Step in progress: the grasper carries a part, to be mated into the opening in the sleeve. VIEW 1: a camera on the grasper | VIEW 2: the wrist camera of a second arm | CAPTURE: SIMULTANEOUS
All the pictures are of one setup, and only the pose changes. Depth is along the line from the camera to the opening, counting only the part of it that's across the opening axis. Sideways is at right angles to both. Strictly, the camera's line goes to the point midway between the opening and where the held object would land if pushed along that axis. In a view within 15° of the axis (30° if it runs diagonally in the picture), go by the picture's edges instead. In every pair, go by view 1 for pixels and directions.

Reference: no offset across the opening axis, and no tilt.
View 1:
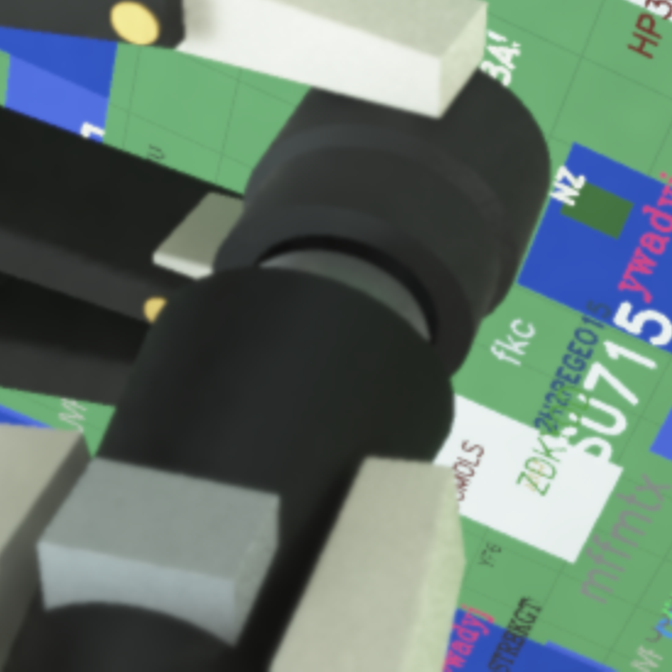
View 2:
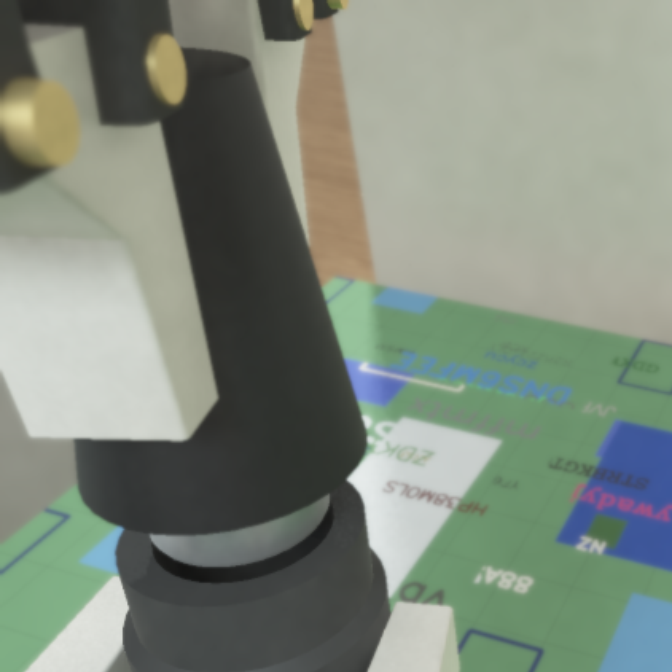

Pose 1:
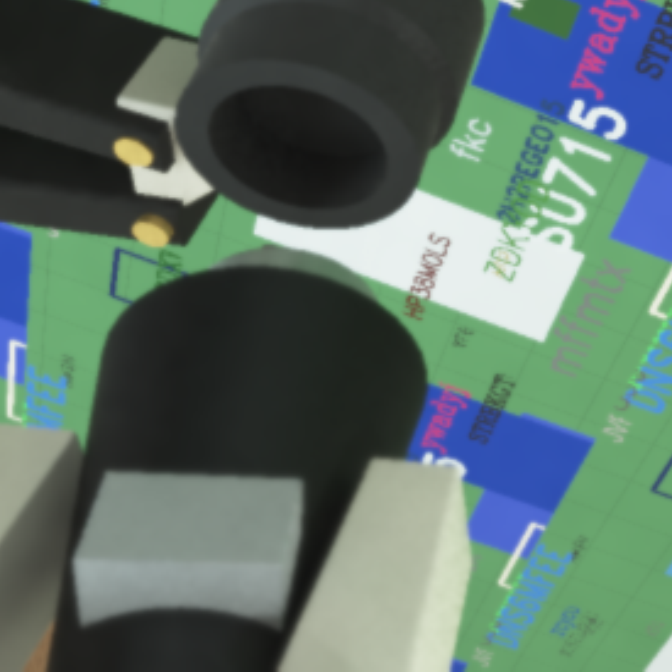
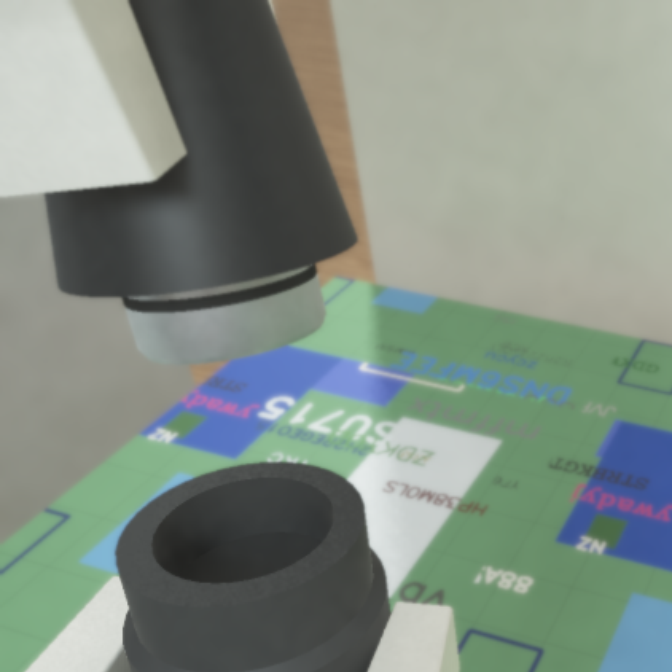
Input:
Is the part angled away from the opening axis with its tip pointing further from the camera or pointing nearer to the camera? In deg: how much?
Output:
10.6 degrees further

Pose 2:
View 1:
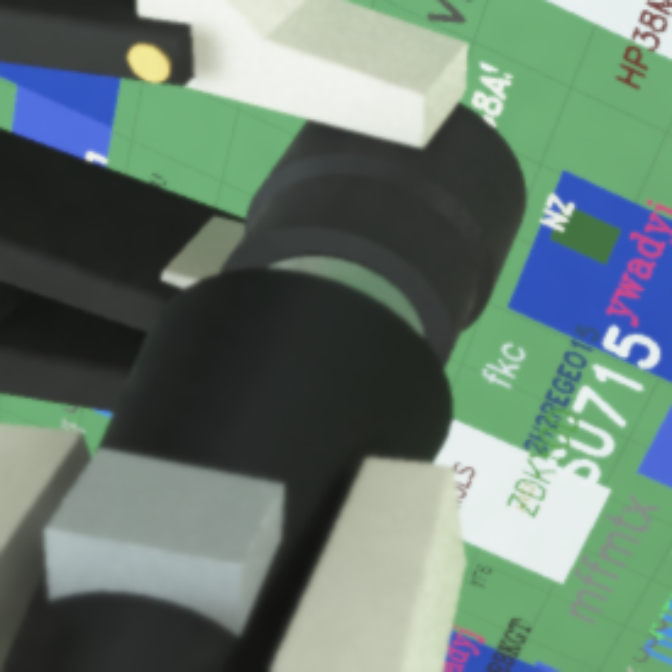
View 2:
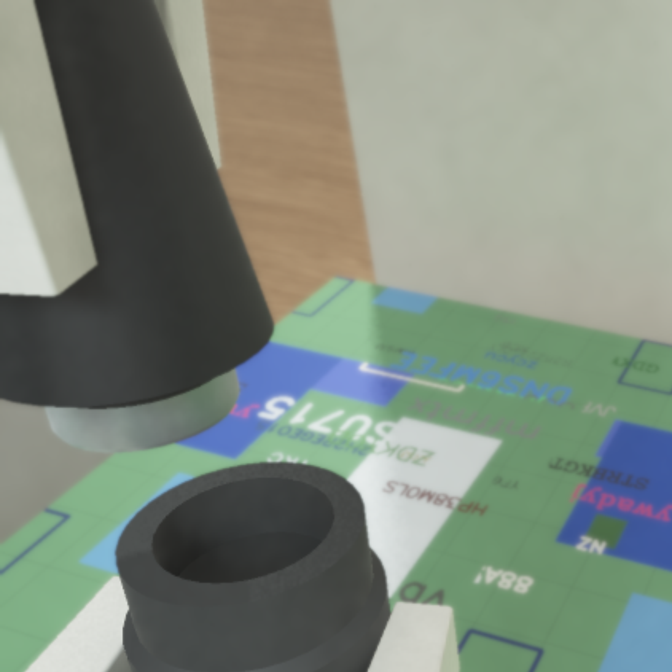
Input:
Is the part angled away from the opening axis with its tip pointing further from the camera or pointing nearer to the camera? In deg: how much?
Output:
1.9 degrees further
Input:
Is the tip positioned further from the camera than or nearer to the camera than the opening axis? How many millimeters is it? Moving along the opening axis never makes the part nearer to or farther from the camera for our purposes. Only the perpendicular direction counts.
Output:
11.5 mm nearer

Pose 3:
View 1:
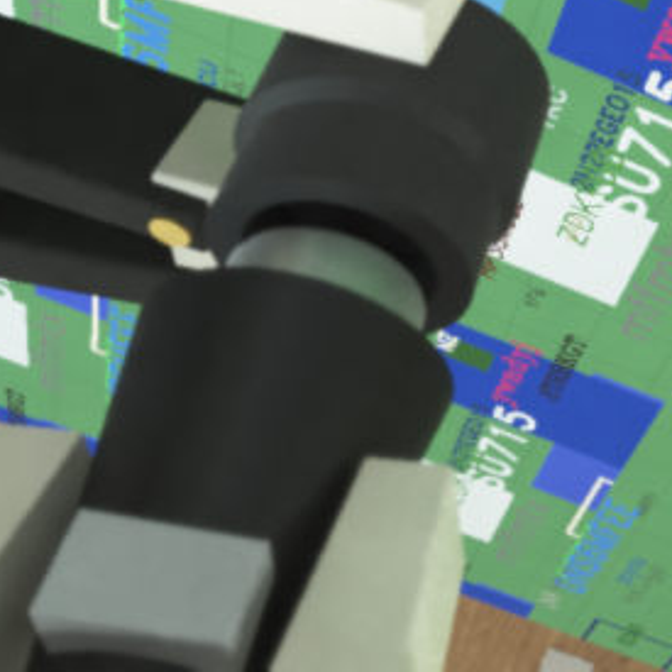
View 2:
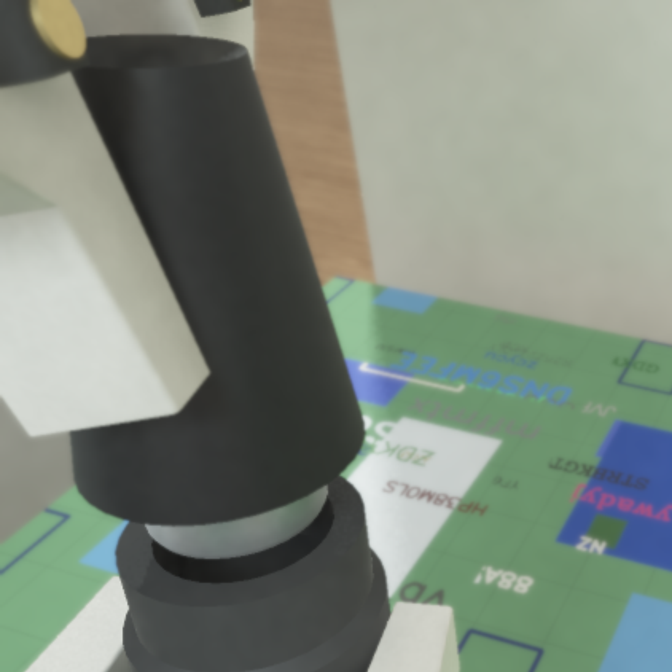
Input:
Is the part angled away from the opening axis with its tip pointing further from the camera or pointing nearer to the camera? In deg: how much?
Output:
0.0 degrees
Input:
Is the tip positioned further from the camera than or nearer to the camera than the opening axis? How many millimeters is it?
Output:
0.1 mm nearer

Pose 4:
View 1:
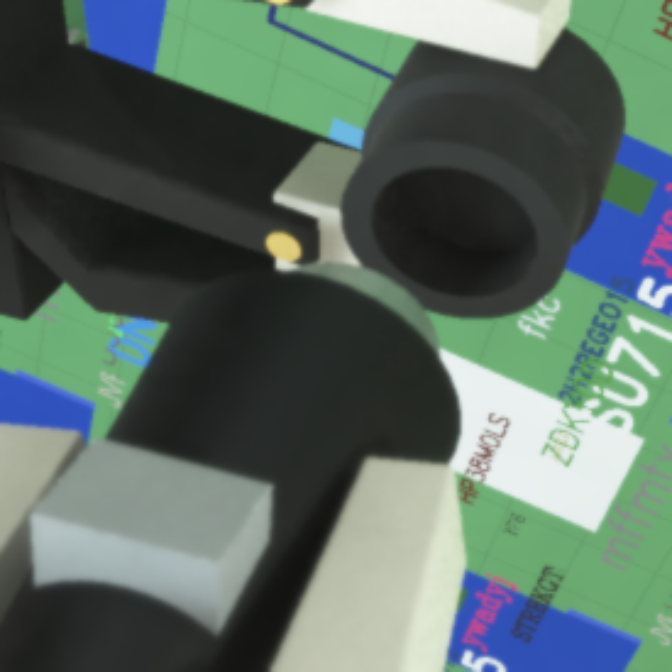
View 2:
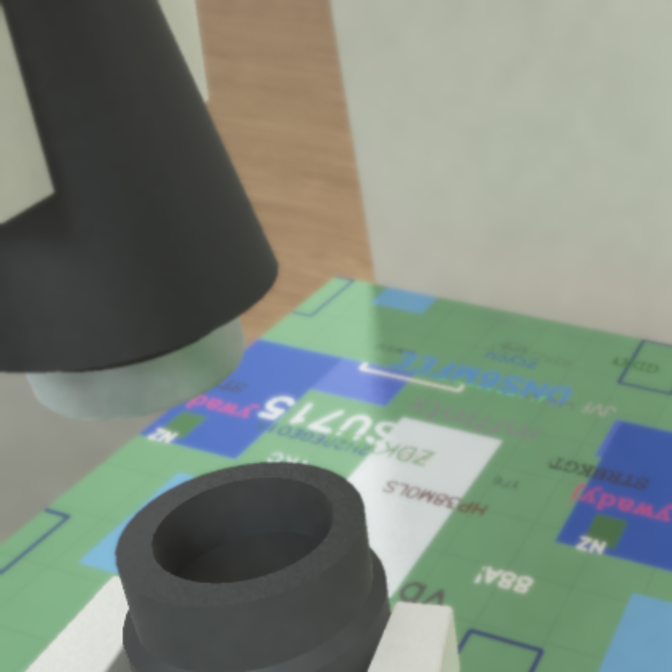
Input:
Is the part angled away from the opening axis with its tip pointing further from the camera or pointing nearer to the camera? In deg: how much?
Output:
2.5 degrees further
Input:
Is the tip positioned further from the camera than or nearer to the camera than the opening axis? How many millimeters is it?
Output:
3.1 mm nearer
